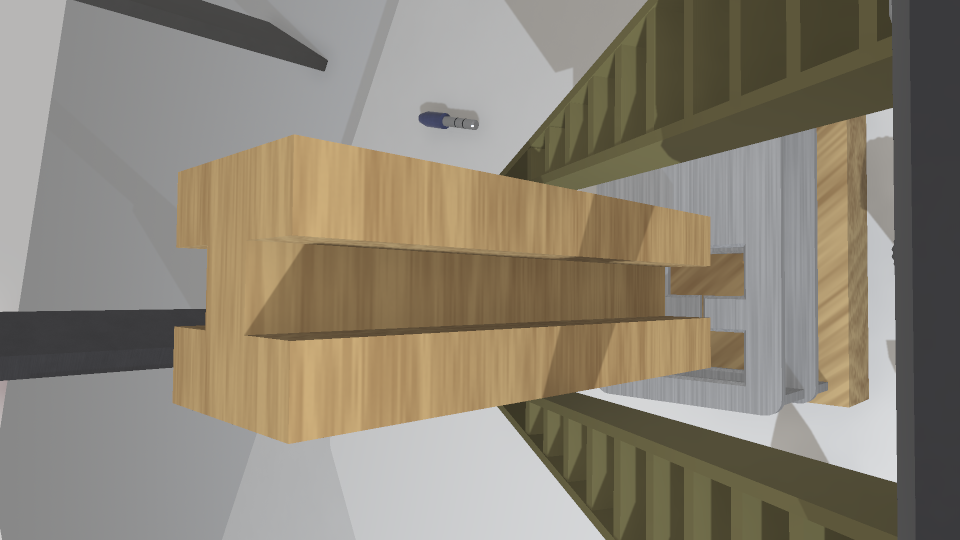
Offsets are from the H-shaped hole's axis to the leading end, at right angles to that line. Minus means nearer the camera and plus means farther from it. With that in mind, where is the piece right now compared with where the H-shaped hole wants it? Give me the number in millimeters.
-7.4 mm
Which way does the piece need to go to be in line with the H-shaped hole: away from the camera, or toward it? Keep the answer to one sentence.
It needs to go away from the camera.
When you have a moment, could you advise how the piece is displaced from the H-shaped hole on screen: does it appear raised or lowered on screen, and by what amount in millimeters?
Raised, 6.8 mm
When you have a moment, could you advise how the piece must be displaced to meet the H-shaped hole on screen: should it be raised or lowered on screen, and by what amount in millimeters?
Lowered, 6.8 mm
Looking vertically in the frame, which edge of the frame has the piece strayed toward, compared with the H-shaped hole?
The top edge
